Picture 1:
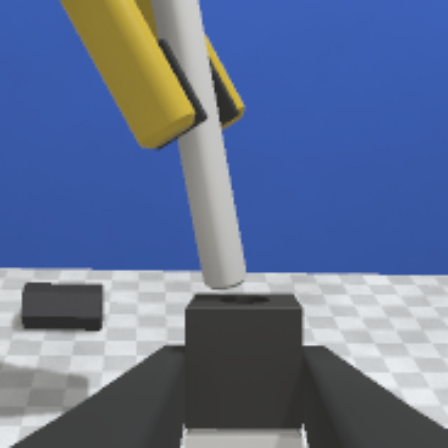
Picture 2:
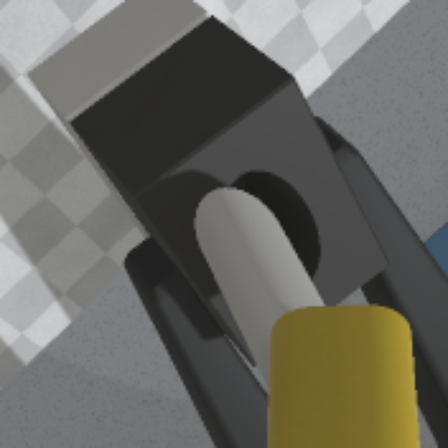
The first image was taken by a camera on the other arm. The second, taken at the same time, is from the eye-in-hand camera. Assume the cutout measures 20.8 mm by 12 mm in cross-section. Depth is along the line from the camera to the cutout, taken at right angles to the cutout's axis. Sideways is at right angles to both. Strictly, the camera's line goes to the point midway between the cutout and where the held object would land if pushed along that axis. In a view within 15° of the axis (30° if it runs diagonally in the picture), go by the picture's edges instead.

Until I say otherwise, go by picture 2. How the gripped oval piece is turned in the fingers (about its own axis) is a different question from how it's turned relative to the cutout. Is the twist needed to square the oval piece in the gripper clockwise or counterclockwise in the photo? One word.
clockwise
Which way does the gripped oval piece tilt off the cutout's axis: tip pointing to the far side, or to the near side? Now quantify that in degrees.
near side, 4 degrees
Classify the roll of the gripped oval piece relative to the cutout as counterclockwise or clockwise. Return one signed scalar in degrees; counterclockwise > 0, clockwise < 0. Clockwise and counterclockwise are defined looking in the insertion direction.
2
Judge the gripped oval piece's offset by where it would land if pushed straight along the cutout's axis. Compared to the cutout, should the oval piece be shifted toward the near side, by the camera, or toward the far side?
Toward the far side, 5.9 mm.
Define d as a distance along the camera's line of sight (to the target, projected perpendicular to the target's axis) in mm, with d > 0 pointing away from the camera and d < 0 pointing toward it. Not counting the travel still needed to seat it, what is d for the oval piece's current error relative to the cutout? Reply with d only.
-5.9
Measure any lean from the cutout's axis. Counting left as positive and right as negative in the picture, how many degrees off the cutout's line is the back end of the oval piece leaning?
11°
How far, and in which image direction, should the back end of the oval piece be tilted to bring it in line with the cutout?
11° to the right
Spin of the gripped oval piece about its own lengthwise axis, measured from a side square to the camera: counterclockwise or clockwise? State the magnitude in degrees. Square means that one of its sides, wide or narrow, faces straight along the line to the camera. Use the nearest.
counterclockwise, 5 degrees
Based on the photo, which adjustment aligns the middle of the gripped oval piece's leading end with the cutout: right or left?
right
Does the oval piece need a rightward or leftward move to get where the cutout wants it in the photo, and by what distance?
Rightward, 3.4 mm
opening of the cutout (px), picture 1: [244, 299]
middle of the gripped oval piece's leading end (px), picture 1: [226, 282]
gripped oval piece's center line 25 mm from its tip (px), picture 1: [207, 179]
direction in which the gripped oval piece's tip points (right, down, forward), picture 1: [0.17, 0.97, 0.17]
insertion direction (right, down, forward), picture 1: [0.00, 1.00, 0.06]
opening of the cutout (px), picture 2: [273, 234]
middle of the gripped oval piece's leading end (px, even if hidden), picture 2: [241, 237]
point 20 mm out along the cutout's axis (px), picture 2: [342, 301]
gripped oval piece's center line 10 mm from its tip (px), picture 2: [266, 285]
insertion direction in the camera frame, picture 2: [-0.45, -0.58, 0.68]
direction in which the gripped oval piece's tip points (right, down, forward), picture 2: [-0.35, -0.73, 0.58]
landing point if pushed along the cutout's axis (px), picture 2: [230, 226]
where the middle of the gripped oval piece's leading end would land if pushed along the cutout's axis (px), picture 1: [226, 297]
